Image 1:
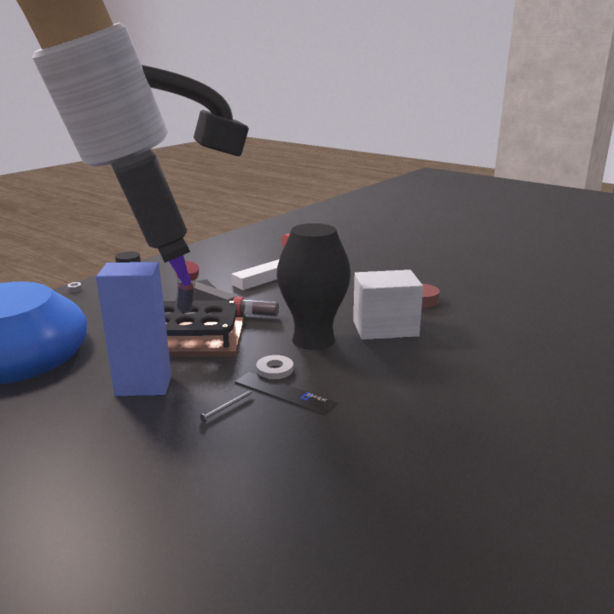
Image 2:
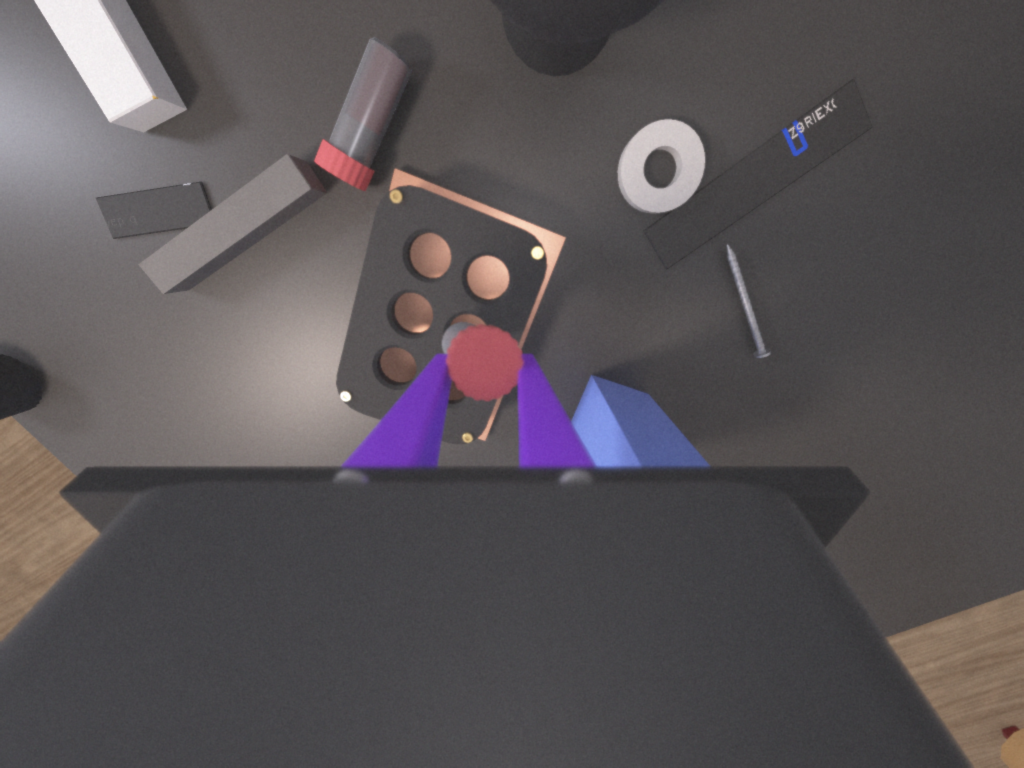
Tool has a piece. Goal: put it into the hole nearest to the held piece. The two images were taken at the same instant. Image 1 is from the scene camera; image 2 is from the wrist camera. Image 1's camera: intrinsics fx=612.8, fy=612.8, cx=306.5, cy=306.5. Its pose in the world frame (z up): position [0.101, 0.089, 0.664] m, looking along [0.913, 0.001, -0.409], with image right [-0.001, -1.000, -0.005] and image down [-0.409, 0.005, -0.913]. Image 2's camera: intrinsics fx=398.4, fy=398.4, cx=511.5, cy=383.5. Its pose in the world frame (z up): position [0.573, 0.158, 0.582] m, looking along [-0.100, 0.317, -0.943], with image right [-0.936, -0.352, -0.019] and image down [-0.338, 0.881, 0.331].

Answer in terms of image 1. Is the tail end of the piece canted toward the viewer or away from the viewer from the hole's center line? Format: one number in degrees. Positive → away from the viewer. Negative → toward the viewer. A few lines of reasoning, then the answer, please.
If it were straight, the piece would be seen about 66° from end-on
It's seen about 52° from end-on
Its tail end leans 66 - 52 = 14° toward the viewer, so its leading end points away from the viewer
Answer: -14
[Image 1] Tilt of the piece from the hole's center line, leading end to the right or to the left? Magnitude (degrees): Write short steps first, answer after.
Leading end at (184, 308)
30 mm back along its center line: (186, 279)
If it were straight, that would be at (180, 275)
The difference has a component of 5.3 px to the right
At about 1.23 px/mm, that's 5.3 / 1.23 = 4.3 mm
Its tail end leans asin(4.3 / 30) = 8° that way, so its leading end points to the left
Answer: Left, 8°
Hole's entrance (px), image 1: (185, 320)
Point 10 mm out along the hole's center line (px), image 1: (184, 309)
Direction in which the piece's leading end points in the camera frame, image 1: [-0.19, 0.79, 0.59]
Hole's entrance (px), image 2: (467, 335)
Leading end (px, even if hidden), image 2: (463, 343)
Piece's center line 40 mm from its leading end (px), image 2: (485, 362)
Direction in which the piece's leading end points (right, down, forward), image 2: [-0.25, -0.22, 0.94]
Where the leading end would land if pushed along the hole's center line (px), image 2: (467, 335)
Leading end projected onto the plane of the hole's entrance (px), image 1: (185, 320)
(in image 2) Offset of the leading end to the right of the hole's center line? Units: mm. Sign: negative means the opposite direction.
0.0
